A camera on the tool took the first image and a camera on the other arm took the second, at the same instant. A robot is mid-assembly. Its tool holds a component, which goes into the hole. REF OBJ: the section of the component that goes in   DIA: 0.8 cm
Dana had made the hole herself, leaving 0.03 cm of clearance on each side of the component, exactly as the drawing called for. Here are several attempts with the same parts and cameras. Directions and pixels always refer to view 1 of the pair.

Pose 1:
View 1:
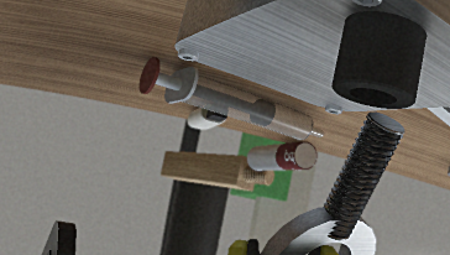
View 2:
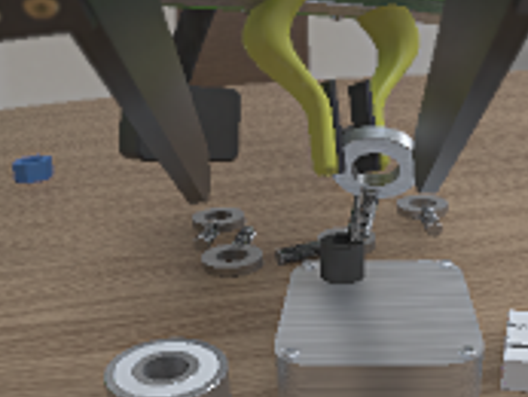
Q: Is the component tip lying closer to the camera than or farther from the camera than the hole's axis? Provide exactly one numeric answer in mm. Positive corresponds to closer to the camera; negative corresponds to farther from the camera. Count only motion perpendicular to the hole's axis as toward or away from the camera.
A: -4.6
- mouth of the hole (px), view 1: (373, 96)
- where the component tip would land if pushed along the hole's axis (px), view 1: (389, 106)

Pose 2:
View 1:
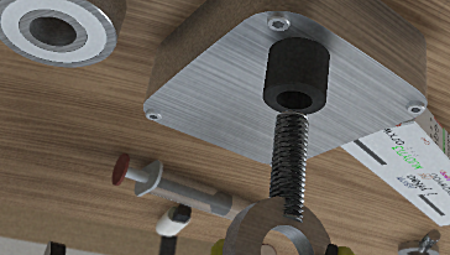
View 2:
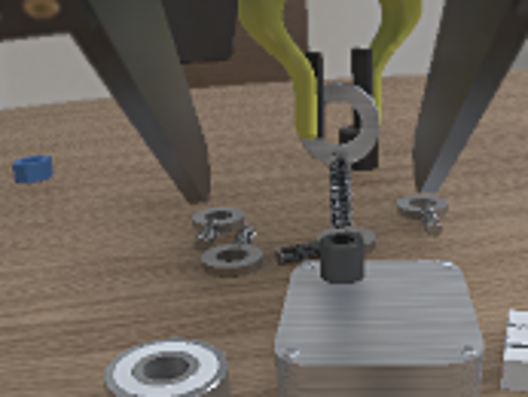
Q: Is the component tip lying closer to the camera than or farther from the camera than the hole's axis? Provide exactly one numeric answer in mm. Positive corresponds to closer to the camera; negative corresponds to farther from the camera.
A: 0.1
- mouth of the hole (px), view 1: (294, 100)
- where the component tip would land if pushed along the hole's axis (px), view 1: (294, 100)
